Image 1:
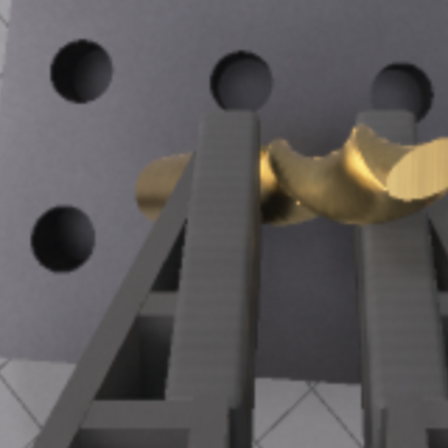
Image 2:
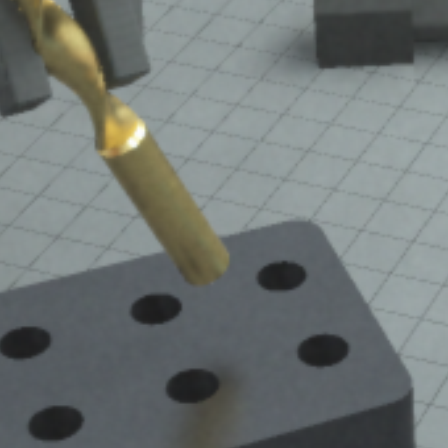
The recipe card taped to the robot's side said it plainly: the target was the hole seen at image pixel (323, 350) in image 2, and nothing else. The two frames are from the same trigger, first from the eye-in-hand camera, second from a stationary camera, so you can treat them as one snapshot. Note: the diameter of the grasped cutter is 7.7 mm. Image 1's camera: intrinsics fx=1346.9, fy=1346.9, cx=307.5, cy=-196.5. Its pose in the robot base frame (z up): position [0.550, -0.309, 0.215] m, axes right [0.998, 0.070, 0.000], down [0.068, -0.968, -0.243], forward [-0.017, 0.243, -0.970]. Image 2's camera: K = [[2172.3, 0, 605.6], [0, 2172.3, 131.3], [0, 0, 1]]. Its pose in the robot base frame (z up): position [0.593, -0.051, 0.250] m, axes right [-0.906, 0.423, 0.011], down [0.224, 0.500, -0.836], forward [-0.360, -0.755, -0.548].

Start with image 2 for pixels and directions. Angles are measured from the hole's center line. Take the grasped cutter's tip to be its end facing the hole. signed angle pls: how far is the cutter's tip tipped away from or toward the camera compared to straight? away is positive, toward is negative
+10°
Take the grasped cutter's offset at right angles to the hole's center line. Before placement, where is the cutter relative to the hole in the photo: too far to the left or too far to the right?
It's too far to the left.
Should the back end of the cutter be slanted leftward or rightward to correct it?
It should be slanted rightward.
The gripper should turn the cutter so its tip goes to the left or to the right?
So the tip goes to the left.
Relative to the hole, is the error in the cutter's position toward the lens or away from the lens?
Away from the lens
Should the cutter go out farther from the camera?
No
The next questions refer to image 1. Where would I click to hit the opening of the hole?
[81, 71]
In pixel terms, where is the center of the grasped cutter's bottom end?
[165, 191]
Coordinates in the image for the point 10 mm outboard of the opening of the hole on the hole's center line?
[67, 67]
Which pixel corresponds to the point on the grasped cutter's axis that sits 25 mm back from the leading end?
[232, 185]
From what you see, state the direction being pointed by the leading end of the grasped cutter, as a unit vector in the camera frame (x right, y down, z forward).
[-0.36, 0.28, 0.89]
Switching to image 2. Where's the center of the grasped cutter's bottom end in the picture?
[208, 268]
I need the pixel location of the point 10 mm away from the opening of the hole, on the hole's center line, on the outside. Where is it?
[319, 298]
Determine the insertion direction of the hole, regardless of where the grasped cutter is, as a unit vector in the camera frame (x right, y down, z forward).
[-0.01, 0.84, 0.55]
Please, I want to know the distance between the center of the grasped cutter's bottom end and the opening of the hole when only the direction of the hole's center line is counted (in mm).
10.3
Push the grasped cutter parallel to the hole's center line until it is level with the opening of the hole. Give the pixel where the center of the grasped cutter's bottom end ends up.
[214, 322]
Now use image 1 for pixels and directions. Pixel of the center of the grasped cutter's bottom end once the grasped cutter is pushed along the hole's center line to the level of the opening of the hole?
[174, 188]
